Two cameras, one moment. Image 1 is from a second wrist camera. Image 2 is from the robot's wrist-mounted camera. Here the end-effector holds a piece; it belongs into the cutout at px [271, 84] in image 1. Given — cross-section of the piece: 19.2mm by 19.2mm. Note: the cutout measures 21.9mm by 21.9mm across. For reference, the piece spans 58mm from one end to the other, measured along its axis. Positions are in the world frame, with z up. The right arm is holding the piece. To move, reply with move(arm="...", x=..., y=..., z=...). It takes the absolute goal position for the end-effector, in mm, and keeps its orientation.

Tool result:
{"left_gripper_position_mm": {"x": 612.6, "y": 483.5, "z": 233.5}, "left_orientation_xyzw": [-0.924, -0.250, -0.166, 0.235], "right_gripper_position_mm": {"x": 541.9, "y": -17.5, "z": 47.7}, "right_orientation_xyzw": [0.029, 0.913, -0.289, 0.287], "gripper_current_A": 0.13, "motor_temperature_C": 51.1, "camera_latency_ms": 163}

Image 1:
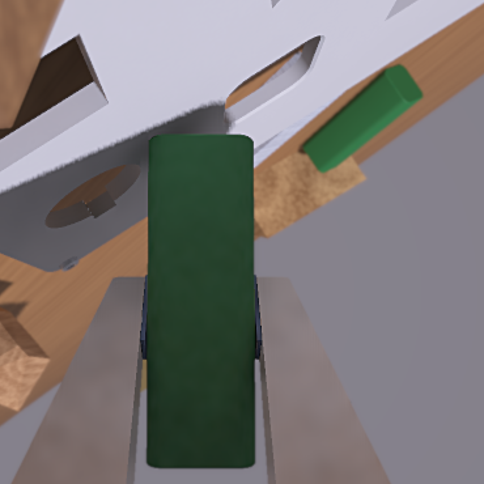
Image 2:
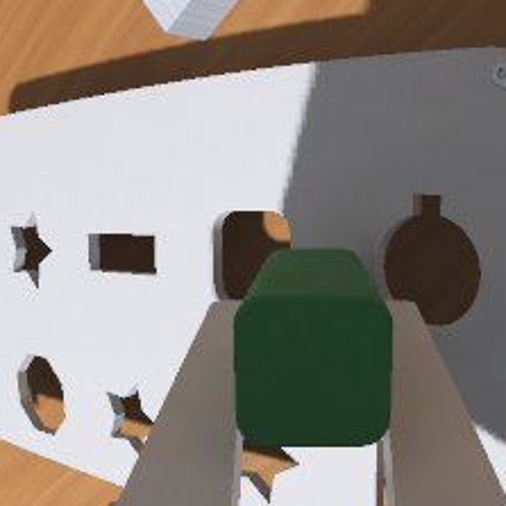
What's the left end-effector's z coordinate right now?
233.5 mm
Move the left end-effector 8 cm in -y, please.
move(arm="left", x=612.6, y=403.5, z=233.5)
